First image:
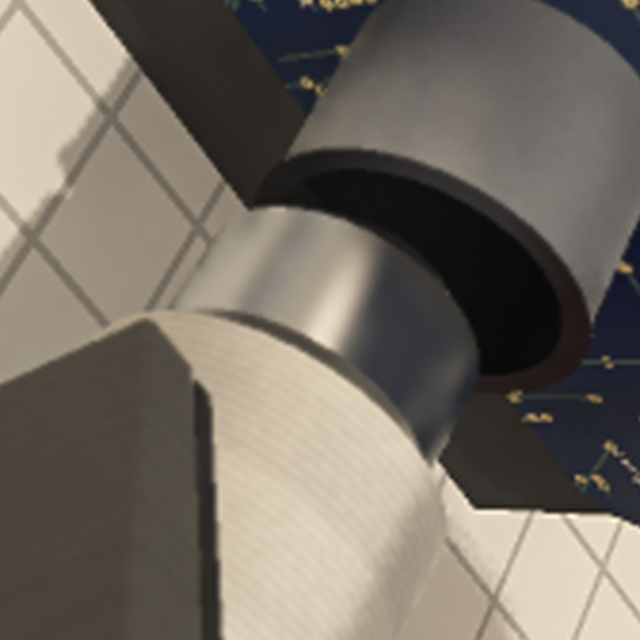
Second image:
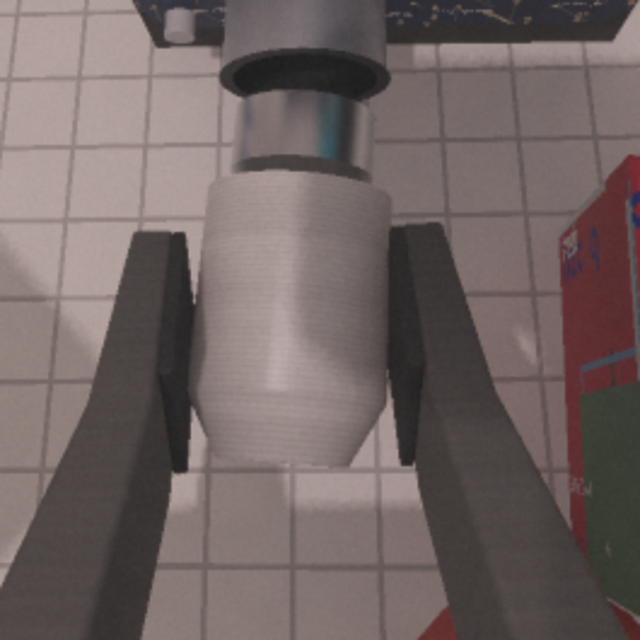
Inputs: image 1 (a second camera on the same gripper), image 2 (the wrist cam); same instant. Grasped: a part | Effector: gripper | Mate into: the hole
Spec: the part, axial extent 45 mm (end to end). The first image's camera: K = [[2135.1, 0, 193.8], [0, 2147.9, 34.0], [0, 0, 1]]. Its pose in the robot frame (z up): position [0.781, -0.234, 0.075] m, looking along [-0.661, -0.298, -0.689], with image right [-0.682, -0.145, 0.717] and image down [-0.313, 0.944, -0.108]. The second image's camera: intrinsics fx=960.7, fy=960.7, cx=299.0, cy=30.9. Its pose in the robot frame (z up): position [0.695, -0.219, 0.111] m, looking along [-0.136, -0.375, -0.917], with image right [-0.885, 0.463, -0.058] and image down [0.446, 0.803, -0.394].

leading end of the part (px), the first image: (358, 284)
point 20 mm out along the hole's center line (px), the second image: (303, 233)
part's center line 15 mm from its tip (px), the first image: (253, 467)
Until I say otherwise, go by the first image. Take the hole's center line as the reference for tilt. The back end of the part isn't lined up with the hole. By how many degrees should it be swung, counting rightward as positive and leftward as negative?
+2°
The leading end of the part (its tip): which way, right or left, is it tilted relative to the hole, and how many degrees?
Right, 2°
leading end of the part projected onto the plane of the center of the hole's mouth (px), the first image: (362, 278)
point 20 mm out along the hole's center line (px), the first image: (279, 542)
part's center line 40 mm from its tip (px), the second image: (284, 413)
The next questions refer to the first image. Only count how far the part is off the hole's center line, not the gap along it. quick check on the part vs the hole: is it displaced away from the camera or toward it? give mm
away from the camera, 3.4 mm
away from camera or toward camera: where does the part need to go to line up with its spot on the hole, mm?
toward camera, 3.4 mm
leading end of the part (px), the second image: (306, 95)
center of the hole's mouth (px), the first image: (417, 275)
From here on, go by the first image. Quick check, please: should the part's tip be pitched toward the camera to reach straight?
Yes
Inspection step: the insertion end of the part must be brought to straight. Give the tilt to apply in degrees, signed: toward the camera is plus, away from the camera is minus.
3°
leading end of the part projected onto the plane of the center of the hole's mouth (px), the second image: (306, 91)
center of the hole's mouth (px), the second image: (304, 80)
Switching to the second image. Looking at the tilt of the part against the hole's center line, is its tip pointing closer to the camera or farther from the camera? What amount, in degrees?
farther, 1°
